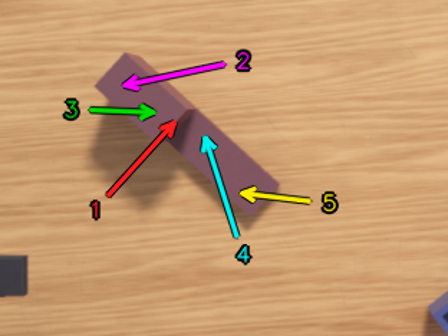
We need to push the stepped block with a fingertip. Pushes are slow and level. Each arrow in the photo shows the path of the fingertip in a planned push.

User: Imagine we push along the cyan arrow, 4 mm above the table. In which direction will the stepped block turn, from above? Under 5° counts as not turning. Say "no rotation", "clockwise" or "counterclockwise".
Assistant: counterclockwise
